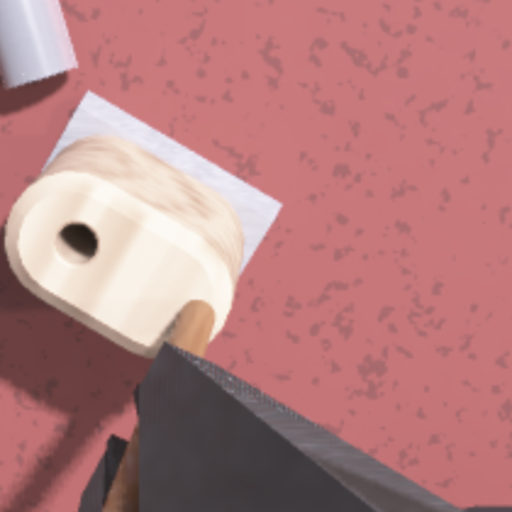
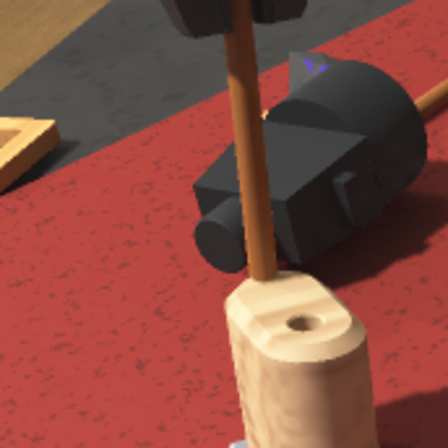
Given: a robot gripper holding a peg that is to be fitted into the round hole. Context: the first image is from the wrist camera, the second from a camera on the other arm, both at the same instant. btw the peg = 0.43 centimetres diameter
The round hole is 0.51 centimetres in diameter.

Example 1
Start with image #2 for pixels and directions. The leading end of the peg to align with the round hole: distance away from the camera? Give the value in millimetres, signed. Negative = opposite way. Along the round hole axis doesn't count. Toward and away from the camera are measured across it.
-15.7
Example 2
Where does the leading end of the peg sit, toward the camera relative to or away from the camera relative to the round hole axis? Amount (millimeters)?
15.7 mm away
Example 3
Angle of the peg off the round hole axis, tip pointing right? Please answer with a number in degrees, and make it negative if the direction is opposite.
-2
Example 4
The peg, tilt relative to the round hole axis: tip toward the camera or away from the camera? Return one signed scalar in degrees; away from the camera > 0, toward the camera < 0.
-1
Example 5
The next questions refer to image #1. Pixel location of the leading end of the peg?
(197, 316)
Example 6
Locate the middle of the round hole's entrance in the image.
(76, 244)
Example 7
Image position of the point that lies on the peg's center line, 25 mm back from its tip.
(173, 383)
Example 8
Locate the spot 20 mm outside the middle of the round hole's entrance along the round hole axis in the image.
(49, 284)
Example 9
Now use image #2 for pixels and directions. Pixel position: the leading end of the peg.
(263, 276)
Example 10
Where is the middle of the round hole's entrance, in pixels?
(305, 321)
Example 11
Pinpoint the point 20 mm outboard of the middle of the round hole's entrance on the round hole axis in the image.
(288, 193)
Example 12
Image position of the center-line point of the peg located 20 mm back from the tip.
(250, 150)
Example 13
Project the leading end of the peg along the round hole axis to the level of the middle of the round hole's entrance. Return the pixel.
(263, 277)
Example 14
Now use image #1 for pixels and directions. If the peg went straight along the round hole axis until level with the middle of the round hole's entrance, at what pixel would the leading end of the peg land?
(197, 315)
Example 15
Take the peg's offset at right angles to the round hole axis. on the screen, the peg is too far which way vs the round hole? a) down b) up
a
